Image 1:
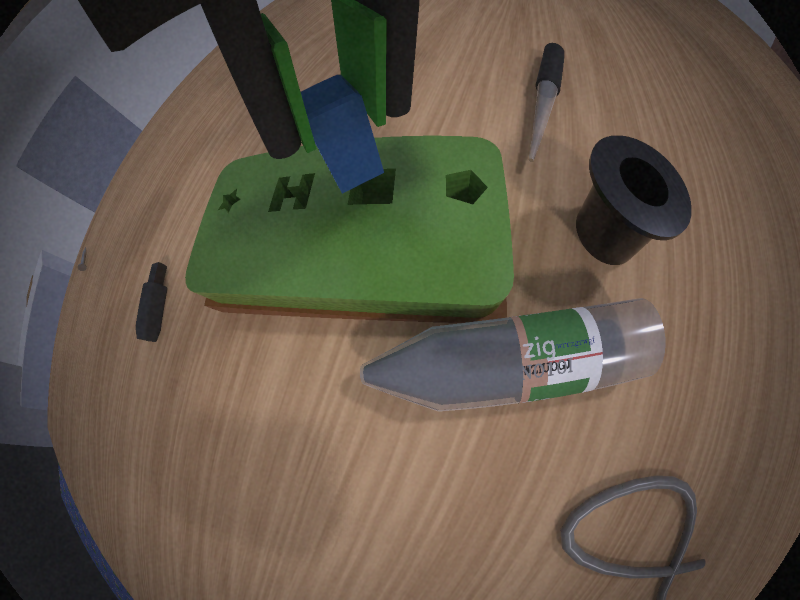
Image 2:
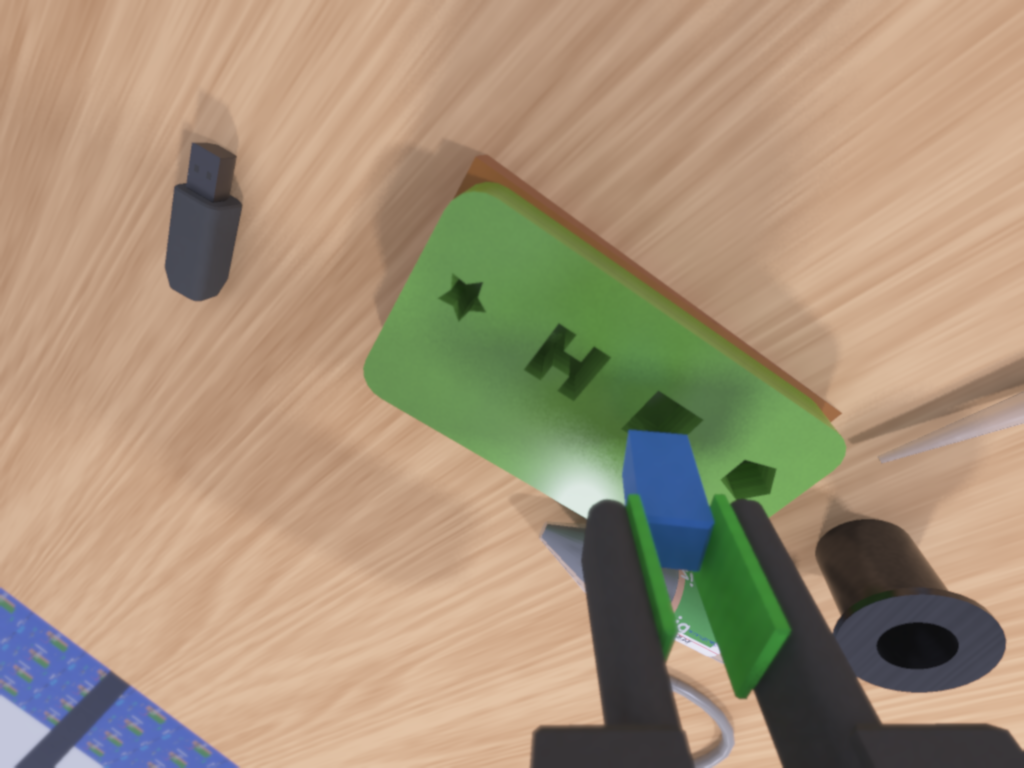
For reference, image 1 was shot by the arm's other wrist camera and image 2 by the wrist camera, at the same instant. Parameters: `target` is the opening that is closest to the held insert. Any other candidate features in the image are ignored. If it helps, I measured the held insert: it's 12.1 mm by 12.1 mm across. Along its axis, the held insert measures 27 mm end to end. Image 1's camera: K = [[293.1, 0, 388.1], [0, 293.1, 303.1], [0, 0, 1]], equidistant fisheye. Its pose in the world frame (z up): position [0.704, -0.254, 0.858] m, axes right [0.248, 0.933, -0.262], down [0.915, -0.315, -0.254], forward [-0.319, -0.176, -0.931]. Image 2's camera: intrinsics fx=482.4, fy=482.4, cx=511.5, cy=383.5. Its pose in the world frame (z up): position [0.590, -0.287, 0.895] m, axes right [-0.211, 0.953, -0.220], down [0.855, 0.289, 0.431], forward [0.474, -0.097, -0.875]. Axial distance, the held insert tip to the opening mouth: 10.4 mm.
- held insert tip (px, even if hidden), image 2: (652,452)
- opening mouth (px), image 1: (372,185)
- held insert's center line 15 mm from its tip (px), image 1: (338,131)
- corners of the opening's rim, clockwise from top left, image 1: (353,170), (396,168), (392,203), (347,204)
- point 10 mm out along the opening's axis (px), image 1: (364,164)
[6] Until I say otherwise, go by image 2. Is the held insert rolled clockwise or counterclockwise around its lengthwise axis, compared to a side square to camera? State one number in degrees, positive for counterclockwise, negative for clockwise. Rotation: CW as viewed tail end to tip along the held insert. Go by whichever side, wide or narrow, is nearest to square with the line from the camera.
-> -17
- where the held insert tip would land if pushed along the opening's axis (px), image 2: (647,426)
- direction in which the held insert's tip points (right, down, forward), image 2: [0.13, -0.49, 0.86]
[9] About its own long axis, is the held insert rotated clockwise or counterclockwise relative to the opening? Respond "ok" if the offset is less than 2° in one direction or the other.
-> counterclockwise
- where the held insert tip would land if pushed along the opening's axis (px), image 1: (364,192)
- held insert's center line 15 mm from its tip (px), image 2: (662,500)
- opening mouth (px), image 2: (661,424)
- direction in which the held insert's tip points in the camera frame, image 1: [0.16, 0.25, 0.95]
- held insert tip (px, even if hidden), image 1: (355,170)
